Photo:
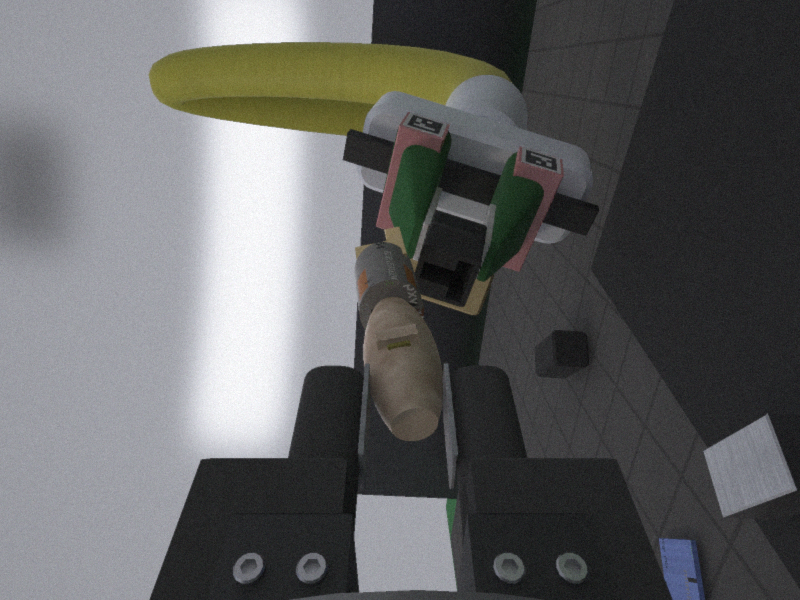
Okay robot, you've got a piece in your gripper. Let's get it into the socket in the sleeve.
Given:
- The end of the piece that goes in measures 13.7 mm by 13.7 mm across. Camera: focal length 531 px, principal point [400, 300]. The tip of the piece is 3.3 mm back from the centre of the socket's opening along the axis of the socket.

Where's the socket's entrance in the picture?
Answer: [444, 276]
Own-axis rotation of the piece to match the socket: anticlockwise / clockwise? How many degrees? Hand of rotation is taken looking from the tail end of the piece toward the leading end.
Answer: 21° clockwise
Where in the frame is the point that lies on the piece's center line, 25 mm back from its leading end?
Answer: [389, 299]
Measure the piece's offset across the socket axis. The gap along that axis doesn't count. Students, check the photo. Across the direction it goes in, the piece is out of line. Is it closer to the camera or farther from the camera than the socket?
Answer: Closer
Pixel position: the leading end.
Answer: [379, 250]
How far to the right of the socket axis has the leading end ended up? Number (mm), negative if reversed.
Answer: -21.1
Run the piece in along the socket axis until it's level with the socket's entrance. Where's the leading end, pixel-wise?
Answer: [381, 244]
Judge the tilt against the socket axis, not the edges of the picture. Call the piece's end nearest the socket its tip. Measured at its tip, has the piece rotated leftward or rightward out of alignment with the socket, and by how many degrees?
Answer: Leftward, 19°
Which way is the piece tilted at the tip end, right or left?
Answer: Left
